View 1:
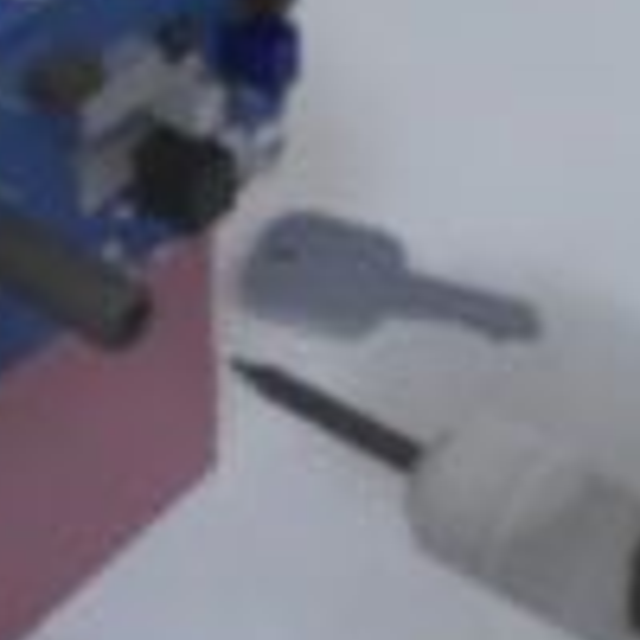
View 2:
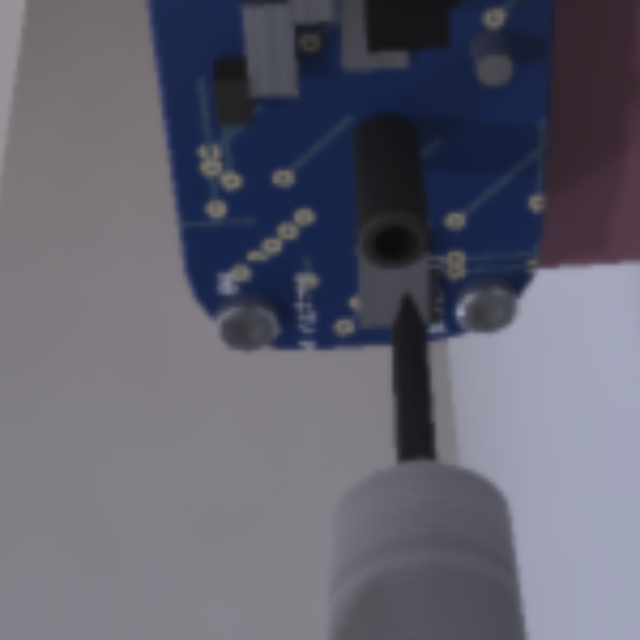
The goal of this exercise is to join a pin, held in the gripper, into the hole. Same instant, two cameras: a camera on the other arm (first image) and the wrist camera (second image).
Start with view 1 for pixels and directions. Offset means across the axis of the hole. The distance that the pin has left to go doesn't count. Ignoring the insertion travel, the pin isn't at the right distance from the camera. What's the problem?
It's too far from the camera.
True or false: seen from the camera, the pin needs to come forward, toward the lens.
True
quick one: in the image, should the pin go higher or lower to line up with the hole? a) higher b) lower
b
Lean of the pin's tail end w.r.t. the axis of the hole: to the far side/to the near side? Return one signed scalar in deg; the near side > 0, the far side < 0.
1
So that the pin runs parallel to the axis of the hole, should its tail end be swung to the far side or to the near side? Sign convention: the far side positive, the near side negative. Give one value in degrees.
1
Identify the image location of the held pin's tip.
x=227, y=359
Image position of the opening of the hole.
x=133, y=322
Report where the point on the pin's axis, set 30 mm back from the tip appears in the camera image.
x=560, y=539
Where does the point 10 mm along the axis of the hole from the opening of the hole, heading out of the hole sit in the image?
x=233, y=381
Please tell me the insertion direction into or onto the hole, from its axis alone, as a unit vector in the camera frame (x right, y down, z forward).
[-0.83, -0.44, 0.34]
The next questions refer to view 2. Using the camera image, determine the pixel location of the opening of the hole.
x=395, y=243
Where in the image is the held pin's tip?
x=407, y=293
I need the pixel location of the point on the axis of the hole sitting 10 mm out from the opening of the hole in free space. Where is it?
x=403, y=331
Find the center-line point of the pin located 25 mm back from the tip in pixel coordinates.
x=423, y=580
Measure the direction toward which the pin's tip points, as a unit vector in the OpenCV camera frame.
[-0.09, -0.52, 0.85]
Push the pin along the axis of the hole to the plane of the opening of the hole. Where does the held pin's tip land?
x=400, y=226
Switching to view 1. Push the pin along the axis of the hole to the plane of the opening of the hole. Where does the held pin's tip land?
x=149, y=313
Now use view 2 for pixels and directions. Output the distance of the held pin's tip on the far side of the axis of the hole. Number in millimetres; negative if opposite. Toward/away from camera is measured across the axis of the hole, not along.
-1.8
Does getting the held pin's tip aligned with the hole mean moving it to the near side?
No
